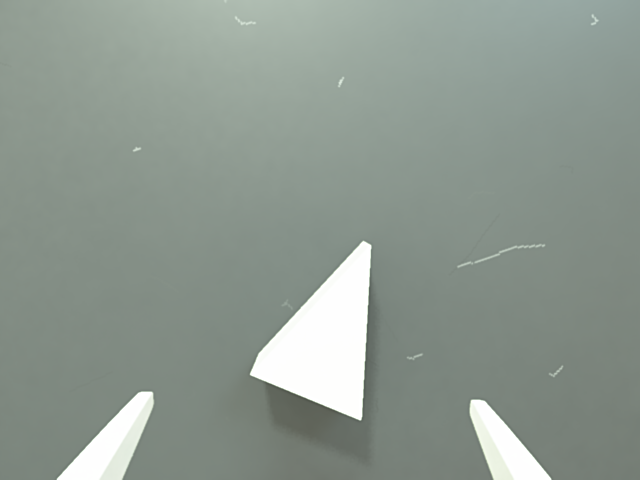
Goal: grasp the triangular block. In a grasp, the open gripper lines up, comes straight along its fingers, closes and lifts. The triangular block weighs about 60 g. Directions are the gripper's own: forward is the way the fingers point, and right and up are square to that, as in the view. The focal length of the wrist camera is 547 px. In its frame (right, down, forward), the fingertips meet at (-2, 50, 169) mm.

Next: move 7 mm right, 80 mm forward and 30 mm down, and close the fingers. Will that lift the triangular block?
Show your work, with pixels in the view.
Open fingertips: (222, 354) and (432, 359)
Their height above the table: 18 mm
Way in: clear.
The fingers overlap it by 19 mm from their tips.
Width at the pads: 48 mm
Once gripped, the pads press on it head-on.
Weight: about 60 g
Center of mass: (326, 337)
The pads can hold that.
Answer: Yes.

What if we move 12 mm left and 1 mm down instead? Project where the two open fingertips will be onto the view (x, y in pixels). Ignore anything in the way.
(113, 398) and (431, 406)

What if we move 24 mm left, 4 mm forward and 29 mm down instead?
(90, 465) and (386, 472)
